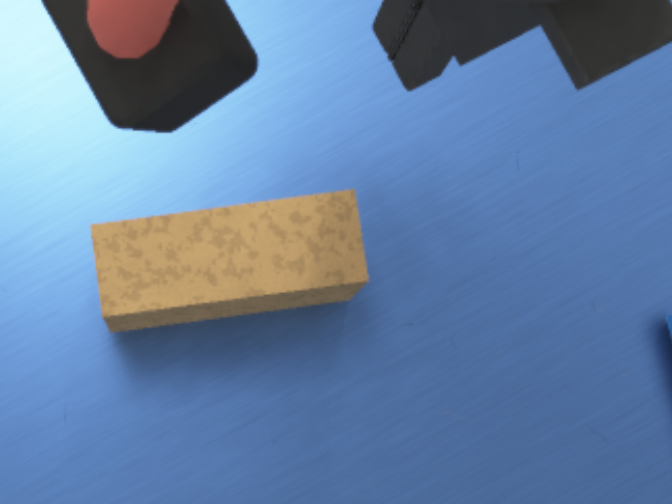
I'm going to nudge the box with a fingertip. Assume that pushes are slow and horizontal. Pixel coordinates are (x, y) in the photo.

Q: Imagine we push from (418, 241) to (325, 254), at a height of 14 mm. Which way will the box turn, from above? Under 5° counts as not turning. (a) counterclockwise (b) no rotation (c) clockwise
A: b
